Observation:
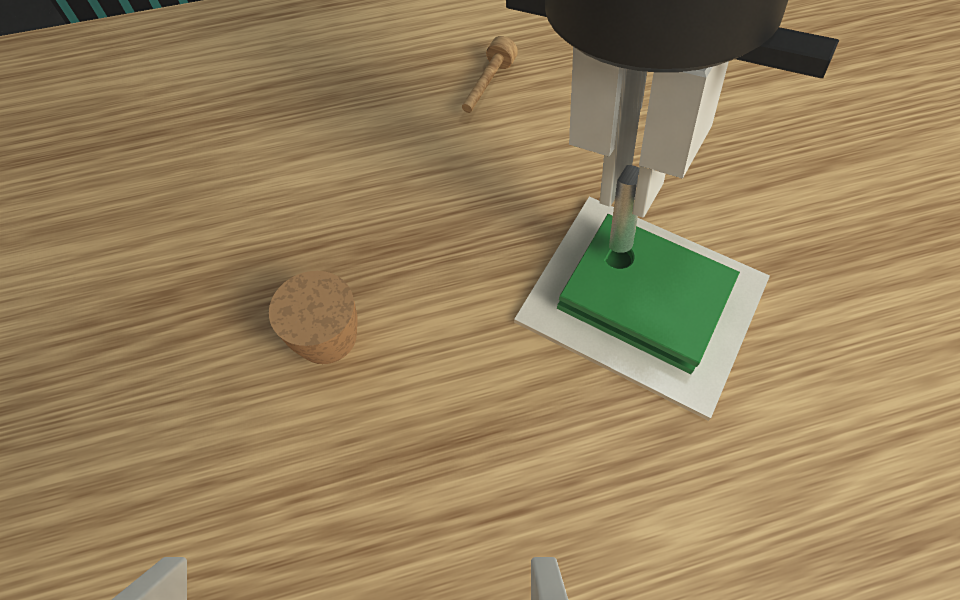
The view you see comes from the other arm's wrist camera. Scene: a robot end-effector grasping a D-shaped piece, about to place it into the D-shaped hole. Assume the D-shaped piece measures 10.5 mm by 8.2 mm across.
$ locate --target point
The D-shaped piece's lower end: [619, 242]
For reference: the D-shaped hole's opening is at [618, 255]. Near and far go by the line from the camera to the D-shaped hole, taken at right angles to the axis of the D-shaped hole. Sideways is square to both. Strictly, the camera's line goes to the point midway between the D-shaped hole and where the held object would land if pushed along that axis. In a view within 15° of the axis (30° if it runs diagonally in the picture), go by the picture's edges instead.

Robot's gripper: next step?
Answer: Tilt the D-shaped piece's top 7° right and 7° towards the camera, pivoting on its tip. Move the D-shaped piece 1.2 mm right and 1.4 mm towards the camera. Then slide it straight in.
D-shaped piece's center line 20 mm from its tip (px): [625, 207]
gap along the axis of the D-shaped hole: 6.8 mm
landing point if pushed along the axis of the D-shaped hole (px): [616, 251]
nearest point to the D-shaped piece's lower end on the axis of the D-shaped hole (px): [621, 246]
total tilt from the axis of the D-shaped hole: 10°
